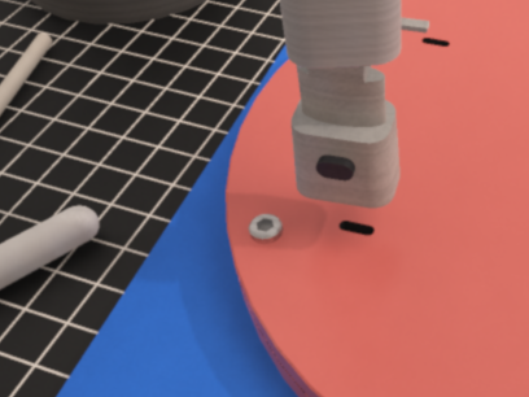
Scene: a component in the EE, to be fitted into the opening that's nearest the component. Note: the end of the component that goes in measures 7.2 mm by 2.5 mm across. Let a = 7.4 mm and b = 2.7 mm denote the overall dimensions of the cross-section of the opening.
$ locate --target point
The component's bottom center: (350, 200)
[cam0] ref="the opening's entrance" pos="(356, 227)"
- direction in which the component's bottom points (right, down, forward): [-0.01, 0.66, 0.76]
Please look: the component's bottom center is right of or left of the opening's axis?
left
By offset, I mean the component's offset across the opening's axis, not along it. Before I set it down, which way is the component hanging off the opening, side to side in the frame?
Left
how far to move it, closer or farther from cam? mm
closer, 1.2 mm
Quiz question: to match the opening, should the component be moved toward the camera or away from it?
Toward it
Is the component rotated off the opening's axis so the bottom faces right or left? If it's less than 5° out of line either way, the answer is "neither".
neither
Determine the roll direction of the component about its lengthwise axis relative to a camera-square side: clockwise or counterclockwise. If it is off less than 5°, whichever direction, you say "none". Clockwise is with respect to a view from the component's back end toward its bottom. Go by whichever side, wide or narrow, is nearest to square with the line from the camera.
clockwise
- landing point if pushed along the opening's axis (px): (352, 223)
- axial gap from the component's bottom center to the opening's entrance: 7.1 mm
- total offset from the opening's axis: 1.5 mm
